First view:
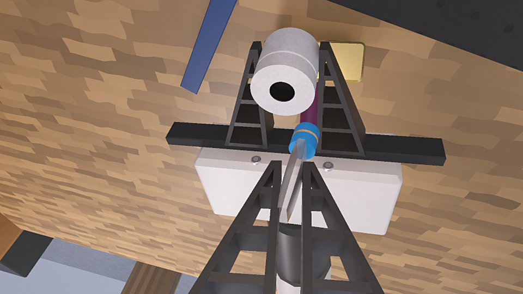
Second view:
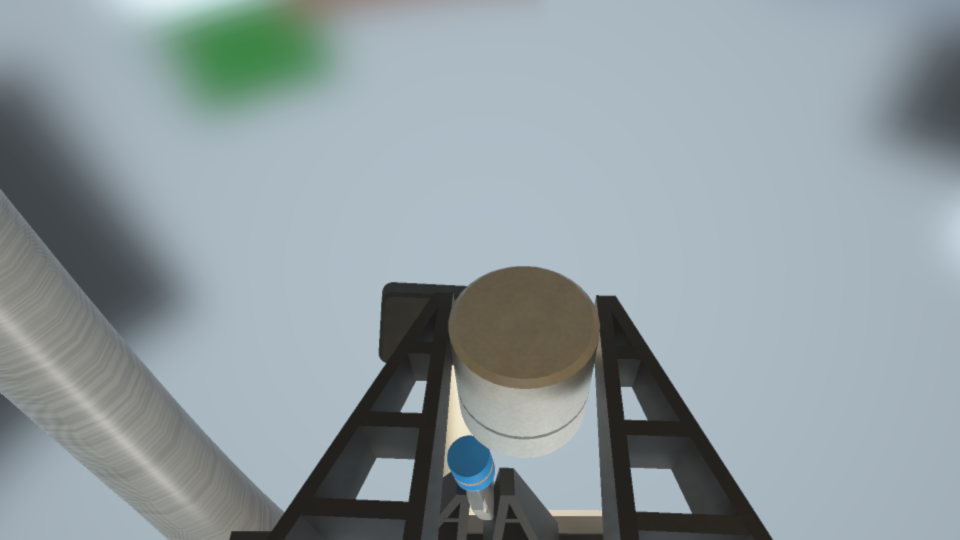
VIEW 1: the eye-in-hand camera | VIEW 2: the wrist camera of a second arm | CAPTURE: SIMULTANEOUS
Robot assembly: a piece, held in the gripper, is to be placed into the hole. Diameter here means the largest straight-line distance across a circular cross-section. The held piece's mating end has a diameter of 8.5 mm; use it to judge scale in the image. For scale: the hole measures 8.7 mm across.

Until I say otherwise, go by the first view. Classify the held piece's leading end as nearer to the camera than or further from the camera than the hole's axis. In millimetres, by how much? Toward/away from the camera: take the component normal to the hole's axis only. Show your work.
Tip at (307, 131), hole at (282, 92)
Gap along the axis ≈ 12.6 mm
Pushed straight in, it lands at (311, 105)
Its miss has a component of 8.2 px further from the camera
Scale that way ≈ 2.13 px/mm
Offset = 8.2 / 2.13 = 3.8 mm
Answer: 3.8 mm further
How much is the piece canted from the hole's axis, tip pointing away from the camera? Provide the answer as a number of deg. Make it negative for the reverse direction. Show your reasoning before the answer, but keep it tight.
If it were straight, the piece would be seen about 47° from end-on
It's seen about 43° from end-on
Its tail end leans 47 - 43 = 4° nearer to the camera, so its tip points further from the camera
Answer: 4
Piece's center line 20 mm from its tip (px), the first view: (294, 176)
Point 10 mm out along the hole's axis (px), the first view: (277, 111)
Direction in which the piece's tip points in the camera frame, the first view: [0.28, -0.69, 0.67]
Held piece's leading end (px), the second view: (468, 455)
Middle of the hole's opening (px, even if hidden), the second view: (522, 397)
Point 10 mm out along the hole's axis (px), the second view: (522, 422)
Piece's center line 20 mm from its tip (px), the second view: (481, 486)
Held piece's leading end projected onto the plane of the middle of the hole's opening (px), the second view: (463, 425)
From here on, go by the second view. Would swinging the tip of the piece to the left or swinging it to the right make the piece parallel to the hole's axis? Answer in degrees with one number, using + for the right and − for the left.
5
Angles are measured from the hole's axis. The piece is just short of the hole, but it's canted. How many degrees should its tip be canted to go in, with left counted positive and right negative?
-5°
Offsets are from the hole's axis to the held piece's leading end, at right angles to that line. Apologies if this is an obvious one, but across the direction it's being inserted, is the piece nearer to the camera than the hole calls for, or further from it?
nearer
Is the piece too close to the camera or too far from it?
Too close
